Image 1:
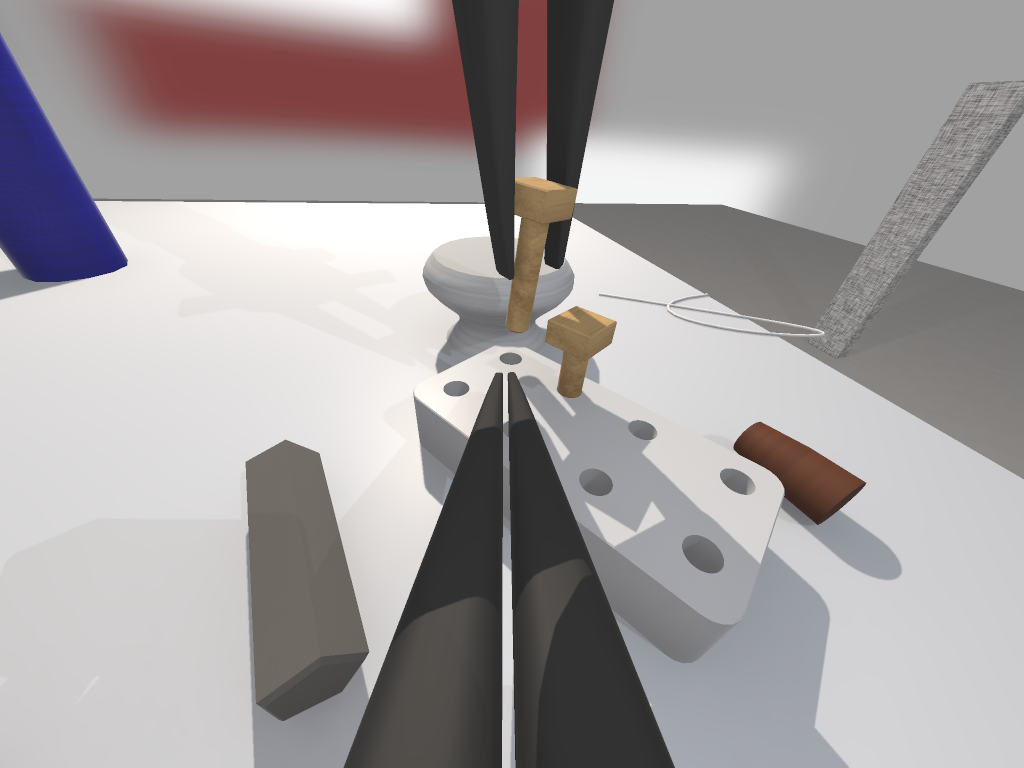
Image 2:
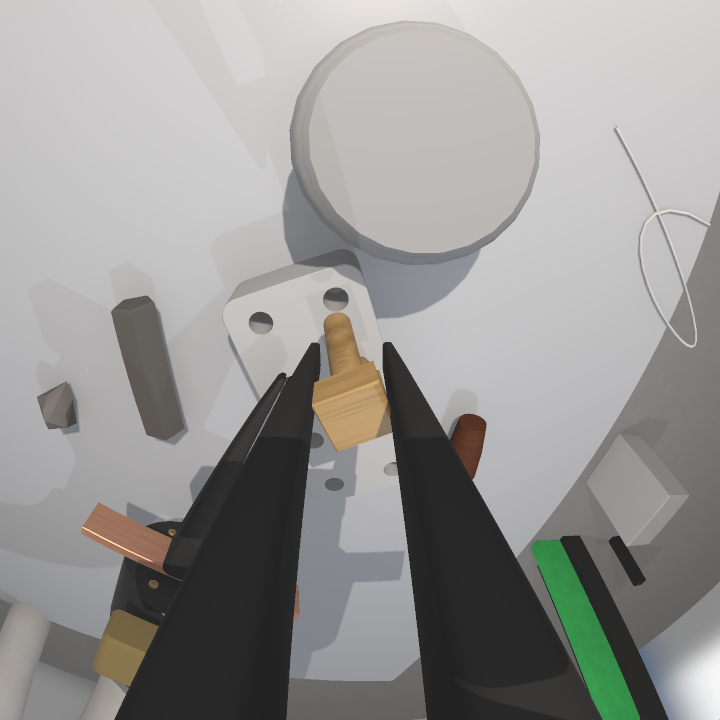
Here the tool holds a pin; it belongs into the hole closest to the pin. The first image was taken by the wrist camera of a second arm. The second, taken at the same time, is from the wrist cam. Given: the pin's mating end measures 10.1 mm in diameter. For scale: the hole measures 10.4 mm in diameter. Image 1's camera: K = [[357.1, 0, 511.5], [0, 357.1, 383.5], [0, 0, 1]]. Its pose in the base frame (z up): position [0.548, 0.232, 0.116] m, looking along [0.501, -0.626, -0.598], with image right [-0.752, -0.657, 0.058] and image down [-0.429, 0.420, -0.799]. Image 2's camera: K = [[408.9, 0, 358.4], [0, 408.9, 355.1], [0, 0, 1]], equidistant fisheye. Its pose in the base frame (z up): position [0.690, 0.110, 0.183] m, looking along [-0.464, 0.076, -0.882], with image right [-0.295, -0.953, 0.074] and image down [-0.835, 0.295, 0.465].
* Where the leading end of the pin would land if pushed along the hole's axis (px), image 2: (335, 306)
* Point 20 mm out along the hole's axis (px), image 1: (513, 319)
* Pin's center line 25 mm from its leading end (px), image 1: (526, 271)
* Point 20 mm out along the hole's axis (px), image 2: (337, 318)
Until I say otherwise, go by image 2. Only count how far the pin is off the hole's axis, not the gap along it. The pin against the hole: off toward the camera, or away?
away
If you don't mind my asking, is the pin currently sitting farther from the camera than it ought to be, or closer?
farther
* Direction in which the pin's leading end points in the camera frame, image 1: [-0.14, 0.78, 0.61]
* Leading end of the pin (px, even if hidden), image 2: (336, 323)
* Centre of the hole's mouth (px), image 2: (335, 299)
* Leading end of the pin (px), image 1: (516, 328)
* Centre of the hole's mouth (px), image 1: (510, 358)
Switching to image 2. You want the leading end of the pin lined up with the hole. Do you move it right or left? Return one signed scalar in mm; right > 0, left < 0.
0.2
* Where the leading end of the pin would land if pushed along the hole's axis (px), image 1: (514, 361)
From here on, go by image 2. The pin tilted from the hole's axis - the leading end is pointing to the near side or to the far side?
Near side
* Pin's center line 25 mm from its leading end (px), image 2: (344, 358)
